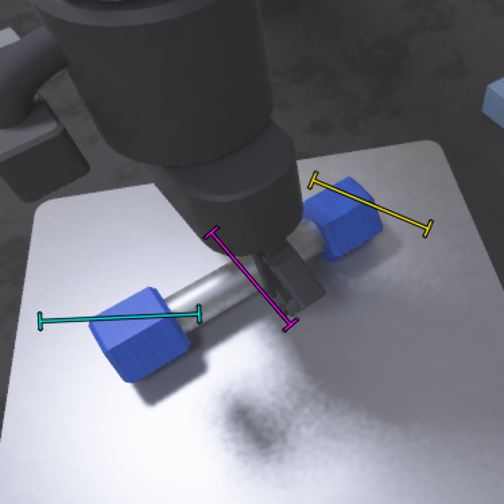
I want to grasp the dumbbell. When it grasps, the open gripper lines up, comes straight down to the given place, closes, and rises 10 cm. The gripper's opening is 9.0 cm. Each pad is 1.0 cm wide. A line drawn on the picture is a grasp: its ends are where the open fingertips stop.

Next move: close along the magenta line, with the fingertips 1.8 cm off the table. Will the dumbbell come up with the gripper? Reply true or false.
true
